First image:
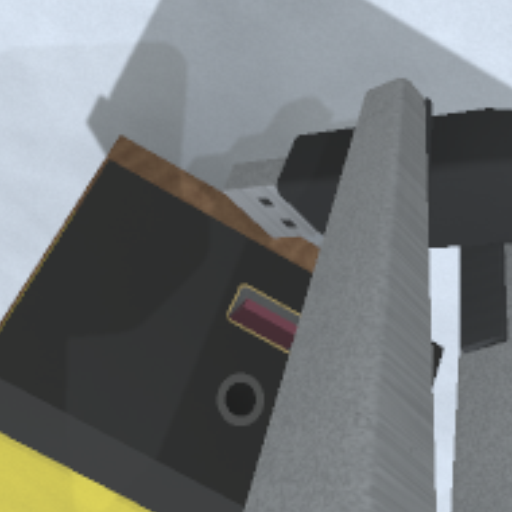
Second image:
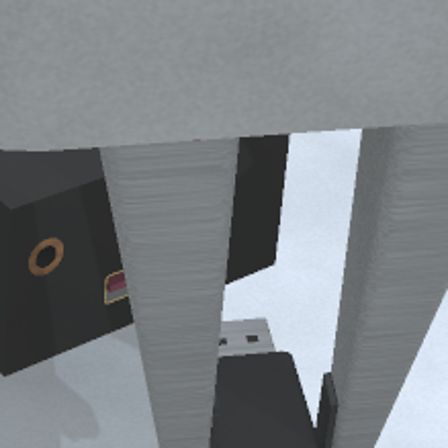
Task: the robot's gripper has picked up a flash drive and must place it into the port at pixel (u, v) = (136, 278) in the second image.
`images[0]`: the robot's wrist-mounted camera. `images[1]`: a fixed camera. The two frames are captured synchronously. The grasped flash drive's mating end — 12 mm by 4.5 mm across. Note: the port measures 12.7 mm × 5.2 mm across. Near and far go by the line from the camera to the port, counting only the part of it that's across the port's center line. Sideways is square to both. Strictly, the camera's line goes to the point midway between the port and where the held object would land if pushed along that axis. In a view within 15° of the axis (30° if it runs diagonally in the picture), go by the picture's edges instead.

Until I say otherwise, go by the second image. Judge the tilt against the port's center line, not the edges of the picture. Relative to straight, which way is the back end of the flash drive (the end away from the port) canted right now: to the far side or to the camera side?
Camera side

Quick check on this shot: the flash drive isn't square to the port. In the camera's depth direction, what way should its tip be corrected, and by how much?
Toward the camera, 22°

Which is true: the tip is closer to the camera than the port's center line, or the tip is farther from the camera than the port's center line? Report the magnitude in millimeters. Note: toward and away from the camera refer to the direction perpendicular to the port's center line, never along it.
farther, 14.1 mm

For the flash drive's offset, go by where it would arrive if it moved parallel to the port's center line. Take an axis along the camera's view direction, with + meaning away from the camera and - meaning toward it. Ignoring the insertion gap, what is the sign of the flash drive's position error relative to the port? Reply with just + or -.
+

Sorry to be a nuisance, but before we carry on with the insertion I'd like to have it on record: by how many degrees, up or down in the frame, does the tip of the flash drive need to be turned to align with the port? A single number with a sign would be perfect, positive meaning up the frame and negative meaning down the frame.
-21°

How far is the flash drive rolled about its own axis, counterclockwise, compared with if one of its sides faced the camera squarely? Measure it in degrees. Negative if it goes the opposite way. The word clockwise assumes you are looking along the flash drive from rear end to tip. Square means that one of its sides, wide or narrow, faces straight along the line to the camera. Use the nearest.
-13

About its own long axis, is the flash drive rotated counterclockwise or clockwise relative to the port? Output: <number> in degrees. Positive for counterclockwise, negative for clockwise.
4

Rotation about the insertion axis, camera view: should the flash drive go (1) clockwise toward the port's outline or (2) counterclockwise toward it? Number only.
1
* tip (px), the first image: (253, 201)
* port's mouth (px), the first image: (273, 322)
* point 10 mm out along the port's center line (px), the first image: (299, 299)
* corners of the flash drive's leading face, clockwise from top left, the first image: (233, 162), (284, 211), (273, 239), (220, 191)
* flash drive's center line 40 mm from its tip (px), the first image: (498, 176)
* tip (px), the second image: (231, 330)
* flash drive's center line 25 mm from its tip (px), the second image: (256, 427)
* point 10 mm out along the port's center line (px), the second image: (173, 308)
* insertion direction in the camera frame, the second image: [-0.63, -0.37, 0.68]
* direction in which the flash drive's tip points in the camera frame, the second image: [-0.16, -0.40, 0.90]
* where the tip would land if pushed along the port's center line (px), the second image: (188, 295)
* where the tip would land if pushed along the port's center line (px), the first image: (226, 232)

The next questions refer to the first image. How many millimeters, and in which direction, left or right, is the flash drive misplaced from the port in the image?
8.5 mm, left
